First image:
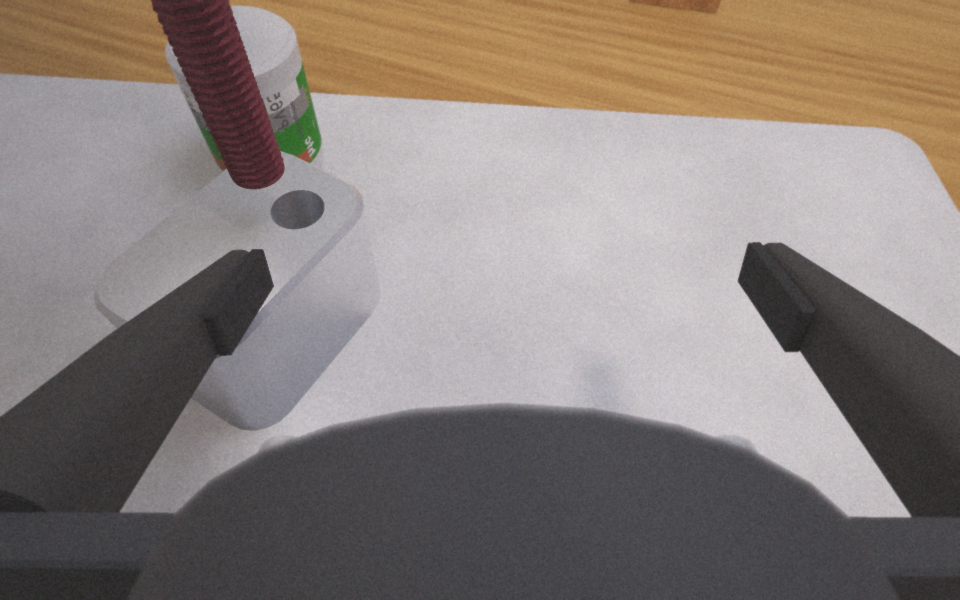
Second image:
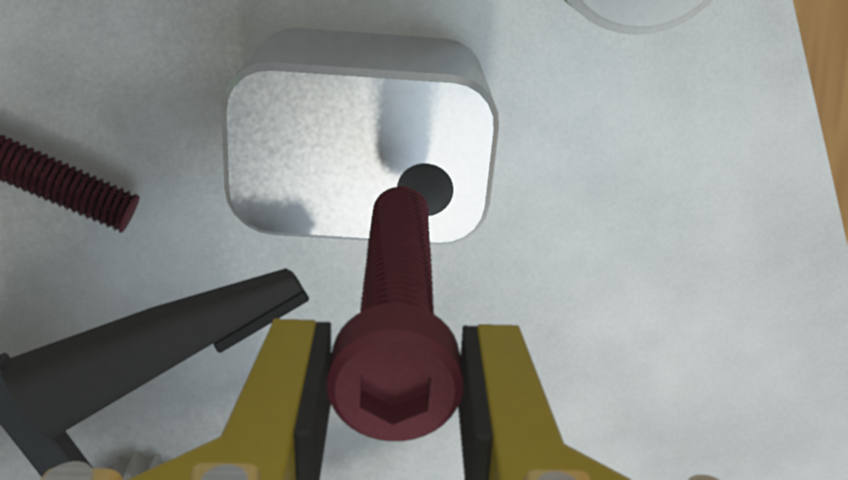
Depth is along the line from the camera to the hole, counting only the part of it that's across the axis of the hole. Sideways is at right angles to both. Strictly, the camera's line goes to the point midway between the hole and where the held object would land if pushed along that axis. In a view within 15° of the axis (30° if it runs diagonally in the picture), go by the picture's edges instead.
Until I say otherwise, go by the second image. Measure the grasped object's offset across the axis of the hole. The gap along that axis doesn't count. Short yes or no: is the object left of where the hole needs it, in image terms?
Yes

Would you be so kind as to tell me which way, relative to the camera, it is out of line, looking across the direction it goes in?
Toward the camera

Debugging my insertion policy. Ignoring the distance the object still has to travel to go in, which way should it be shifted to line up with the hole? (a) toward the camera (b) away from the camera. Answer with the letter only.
b
